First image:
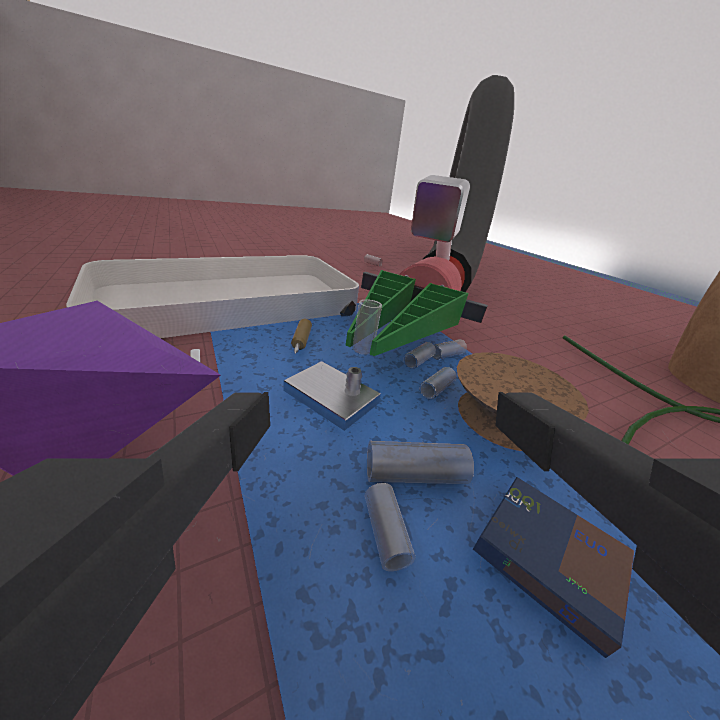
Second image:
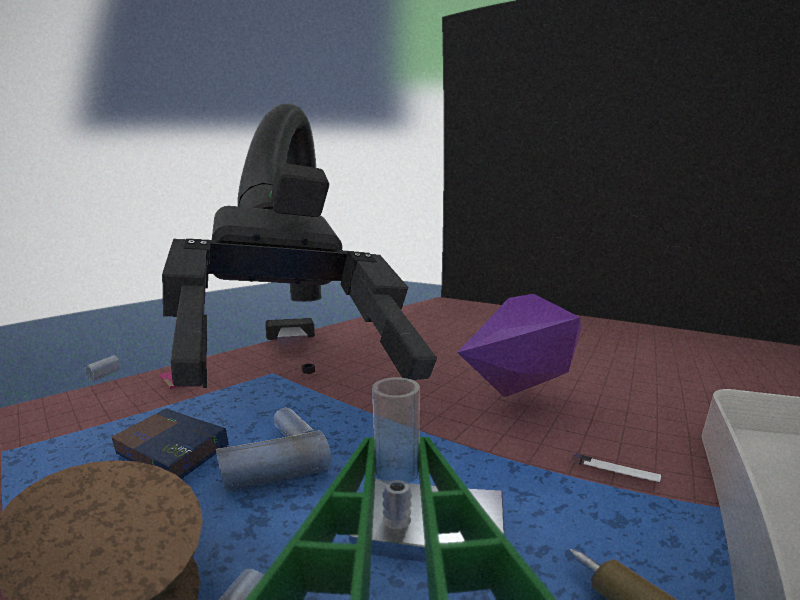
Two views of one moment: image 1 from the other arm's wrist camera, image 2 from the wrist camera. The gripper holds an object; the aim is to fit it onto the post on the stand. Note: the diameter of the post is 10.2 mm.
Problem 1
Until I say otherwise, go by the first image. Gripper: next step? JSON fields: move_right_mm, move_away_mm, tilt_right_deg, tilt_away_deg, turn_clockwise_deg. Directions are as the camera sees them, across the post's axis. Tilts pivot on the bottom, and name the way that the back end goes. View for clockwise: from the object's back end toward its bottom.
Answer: {"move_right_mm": -3.1, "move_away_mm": -6.9, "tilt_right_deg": -2, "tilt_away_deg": -1, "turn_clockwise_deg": 0}
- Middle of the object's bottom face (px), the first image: (362, 349)
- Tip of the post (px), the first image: (354, 370)
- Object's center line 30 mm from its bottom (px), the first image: (370, 303)
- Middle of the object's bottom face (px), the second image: (397, 472)
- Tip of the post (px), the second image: (397, 486)
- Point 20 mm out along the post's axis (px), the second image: (398, 437)
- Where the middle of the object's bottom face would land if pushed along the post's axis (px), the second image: (396, 500)
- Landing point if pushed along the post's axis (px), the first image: (360, 365)
